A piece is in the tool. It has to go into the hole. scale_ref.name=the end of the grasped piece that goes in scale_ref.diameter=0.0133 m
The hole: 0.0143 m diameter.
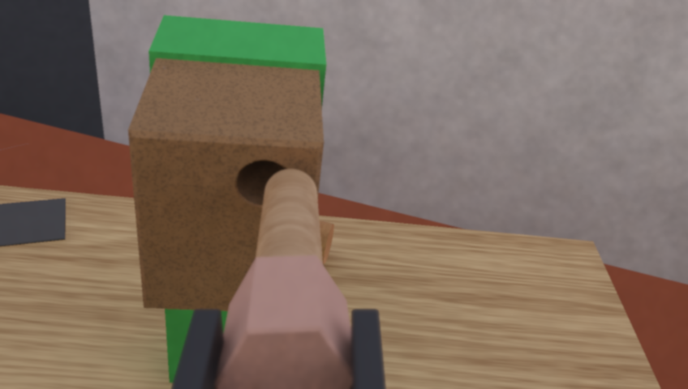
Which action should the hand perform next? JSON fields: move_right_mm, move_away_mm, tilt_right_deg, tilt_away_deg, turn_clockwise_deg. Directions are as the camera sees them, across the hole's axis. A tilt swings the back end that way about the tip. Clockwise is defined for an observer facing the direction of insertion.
{"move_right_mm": -6.9, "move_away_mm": -0.3, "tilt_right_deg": 1, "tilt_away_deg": 16, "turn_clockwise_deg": 0}
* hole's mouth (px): (264, 184)
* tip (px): (290, 193)
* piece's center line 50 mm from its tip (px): (288, 282)
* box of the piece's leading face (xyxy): [264, 169, 316, 217]
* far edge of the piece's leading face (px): (289, 217)
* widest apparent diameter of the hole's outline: 55 px
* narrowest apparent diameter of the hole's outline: 45 px
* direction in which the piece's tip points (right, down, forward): [-0.06, -0.33, 0.94]
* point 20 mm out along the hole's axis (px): (261, 233)
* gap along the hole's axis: 3.4 mm
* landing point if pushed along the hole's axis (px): (290, 186)
